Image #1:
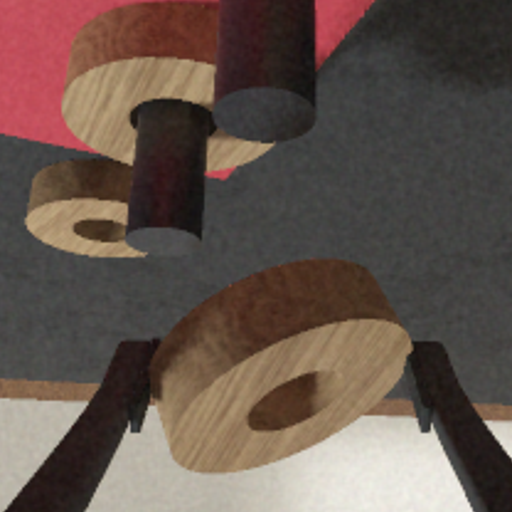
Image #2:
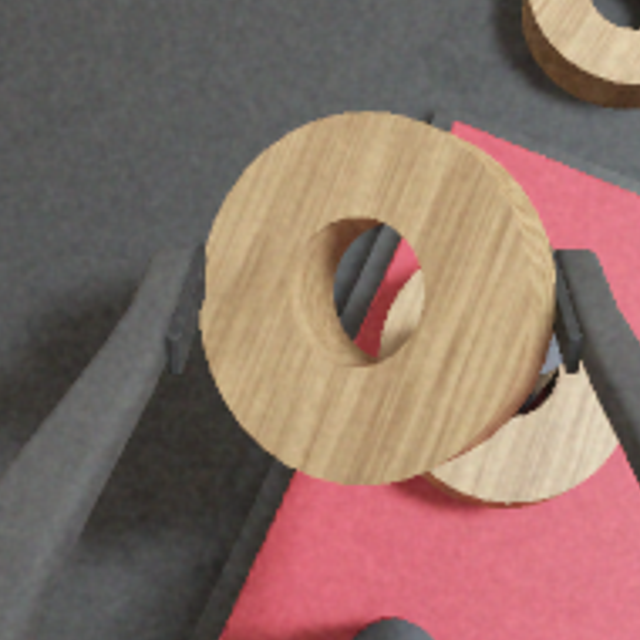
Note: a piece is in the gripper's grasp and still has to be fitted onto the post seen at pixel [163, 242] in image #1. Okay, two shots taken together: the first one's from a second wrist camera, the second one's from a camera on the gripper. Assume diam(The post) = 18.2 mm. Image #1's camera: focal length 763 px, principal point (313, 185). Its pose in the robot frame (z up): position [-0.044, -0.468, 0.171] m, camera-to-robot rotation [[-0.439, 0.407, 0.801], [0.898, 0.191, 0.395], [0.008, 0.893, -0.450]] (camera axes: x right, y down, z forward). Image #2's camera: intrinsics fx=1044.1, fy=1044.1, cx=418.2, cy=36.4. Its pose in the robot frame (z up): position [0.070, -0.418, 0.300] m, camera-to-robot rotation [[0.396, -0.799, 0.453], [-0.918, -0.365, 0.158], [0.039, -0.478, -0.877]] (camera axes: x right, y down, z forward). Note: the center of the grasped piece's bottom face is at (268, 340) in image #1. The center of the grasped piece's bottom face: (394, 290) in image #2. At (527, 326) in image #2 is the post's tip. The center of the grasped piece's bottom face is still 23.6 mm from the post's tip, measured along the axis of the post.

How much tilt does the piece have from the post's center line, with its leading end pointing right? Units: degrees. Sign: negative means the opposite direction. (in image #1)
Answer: -22
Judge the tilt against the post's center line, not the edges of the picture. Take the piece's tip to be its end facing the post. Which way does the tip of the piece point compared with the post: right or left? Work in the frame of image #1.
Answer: Left
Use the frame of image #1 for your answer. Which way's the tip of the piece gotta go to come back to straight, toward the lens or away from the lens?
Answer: Toward
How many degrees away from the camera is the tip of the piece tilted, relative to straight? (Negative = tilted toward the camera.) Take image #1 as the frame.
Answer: 17°
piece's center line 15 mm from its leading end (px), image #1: (294, 396)
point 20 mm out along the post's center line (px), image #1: (156, 323)
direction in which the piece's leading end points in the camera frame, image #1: [-0.41, -0.69, 0.60]
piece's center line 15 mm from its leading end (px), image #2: (358, 291)
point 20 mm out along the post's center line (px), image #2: (542, 299)
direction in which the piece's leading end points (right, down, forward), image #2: [0.36, 0.22, 0.91]
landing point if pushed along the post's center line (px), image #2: (392, 323)
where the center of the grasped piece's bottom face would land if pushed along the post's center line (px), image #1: (270, 243)
